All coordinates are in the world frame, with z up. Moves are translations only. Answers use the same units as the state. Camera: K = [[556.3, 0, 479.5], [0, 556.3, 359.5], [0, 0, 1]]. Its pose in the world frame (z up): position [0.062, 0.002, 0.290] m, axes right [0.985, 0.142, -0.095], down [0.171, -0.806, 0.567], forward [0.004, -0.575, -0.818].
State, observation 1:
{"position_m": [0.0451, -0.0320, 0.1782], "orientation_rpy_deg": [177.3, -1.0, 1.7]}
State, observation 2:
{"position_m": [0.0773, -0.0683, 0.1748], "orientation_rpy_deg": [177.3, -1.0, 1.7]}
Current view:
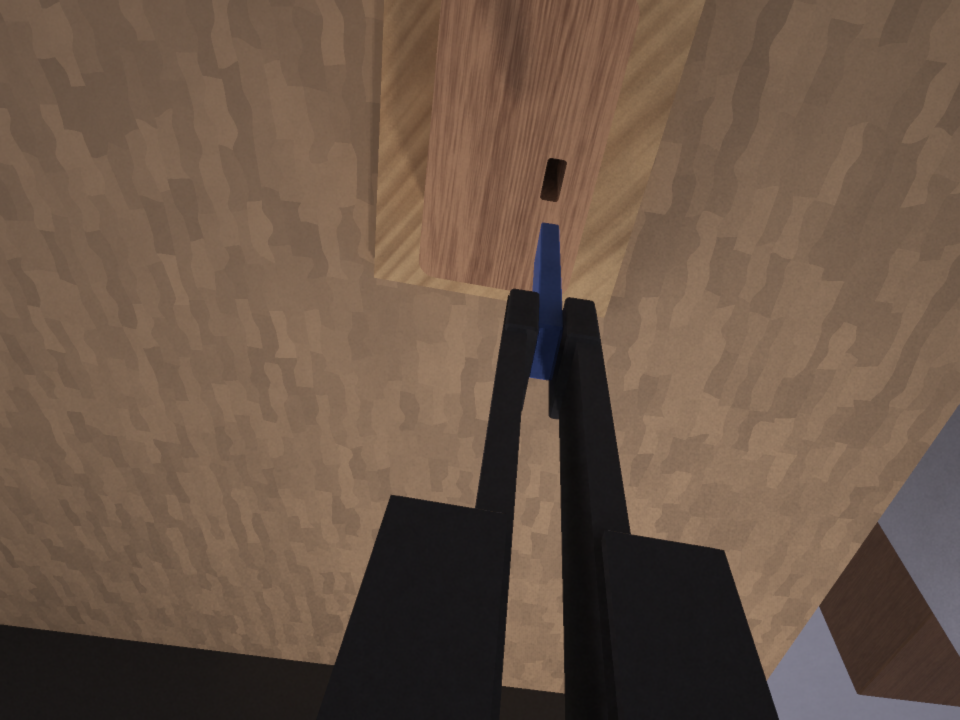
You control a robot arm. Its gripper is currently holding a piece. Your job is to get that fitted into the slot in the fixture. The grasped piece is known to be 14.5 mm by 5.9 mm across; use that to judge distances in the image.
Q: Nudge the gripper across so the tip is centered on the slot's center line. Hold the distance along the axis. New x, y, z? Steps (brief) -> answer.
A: Now at [0.0773, -0.0683, 0.1748]
Move by [0.0005, 0.0103, 0.0000]
x: 0.0773 + 0.0005 = 0.0778
y: -0.0683 + 0.0103 = -0.0580
z: 0.1748 + 0.0000 = 0.1748
Final answer: [0.0778, -0.0580, 0.1748]

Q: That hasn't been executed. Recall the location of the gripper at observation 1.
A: [0.0451, -0.0320, 0.1782]

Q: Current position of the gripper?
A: [0.0773, -0.0683, 0.1748]

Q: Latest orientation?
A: [177.3, -1.0, 1.7]
